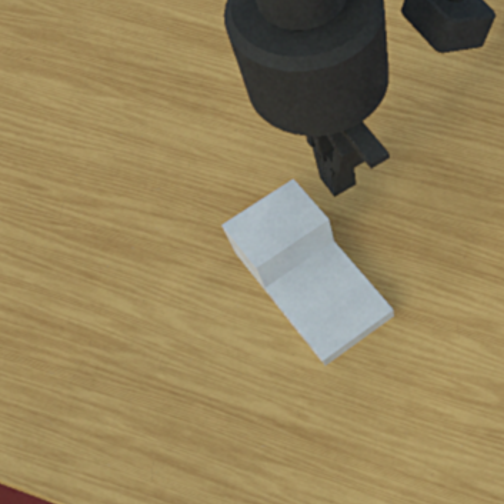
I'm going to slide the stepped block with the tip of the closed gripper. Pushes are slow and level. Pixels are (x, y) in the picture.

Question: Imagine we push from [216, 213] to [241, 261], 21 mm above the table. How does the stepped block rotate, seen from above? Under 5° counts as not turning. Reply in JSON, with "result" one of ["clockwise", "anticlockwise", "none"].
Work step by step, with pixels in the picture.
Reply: In the picture, it goes mostly down.
The center of mass is at [295, 256]. Projected to the push's height, it's at [294, 252].
The push's line passes left of the center of mass.
Pushing down, left of the center of mass, turns it counterclockwise.
Answer: {"result": "anticlockwise"}
